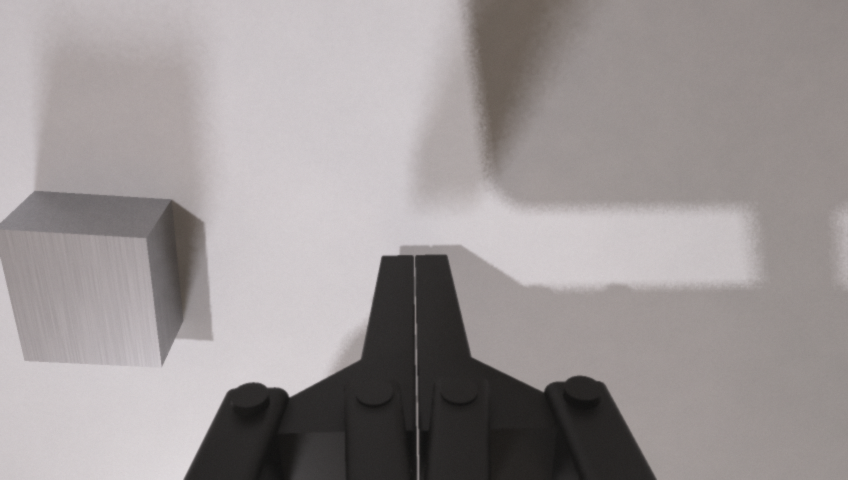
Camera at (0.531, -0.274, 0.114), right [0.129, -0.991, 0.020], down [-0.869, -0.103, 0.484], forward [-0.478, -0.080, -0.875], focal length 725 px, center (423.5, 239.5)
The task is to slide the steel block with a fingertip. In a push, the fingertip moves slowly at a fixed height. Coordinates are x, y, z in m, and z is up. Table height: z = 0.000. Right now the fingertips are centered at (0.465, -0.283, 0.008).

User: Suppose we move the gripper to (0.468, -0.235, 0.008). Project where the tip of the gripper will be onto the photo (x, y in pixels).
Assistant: (130, 235)

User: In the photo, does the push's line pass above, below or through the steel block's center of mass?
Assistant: Above it

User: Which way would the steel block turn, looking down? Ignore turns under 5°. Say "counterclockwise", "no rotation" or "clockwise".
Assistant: counterclockwise

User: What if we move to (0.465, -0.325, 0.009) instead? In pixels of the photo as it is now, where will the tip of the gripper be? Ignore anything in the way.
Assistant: (649, 306)

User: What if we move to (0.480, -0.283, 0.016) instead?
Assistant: (427, 224)
